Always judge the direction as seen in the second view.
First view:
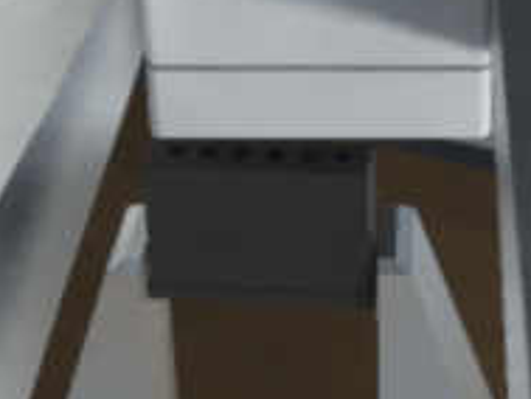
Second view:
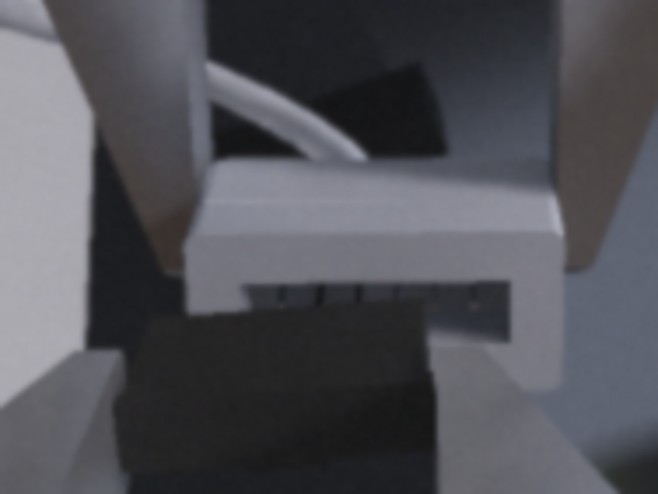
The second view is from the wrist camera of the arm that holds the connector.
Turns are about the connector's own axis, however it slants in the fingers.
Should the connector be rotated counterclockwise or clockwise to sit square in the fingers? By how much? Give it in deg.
3.9 degrees clockwise

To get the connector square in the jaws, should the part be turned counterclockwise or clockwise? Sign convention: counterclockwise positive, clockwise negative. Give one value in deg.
-3.9
